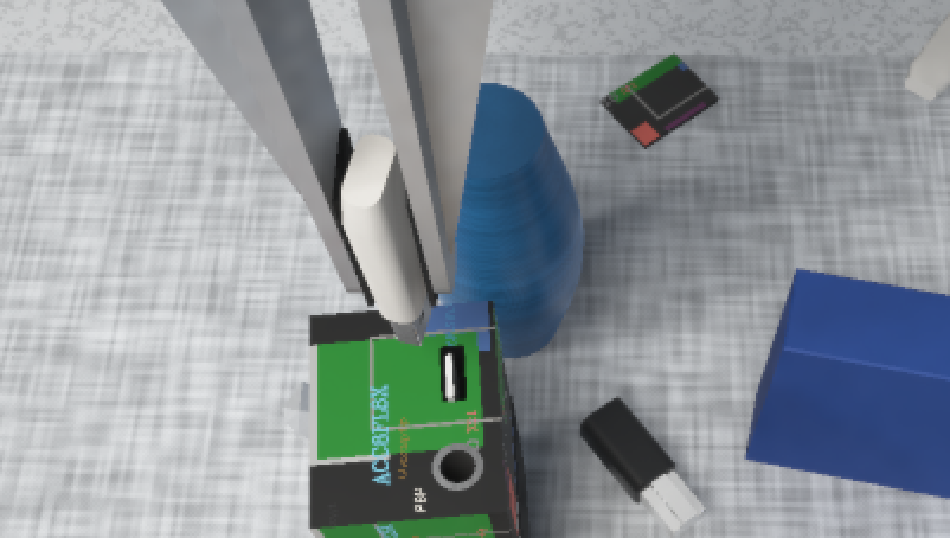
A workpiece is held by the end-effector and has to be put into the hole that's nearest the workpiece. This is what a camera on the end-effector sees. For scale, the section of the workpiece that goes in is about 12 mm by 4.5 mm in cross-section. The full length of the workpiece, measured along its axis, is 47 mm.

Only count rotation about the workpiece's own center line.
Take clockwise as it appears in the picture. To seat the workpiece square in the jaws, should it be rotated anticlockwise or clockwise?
anticlockwise
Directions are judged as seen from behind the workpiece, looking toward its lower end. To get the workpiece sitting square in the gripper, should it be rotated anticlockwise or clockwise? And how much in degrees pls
anticlockwise, 14°
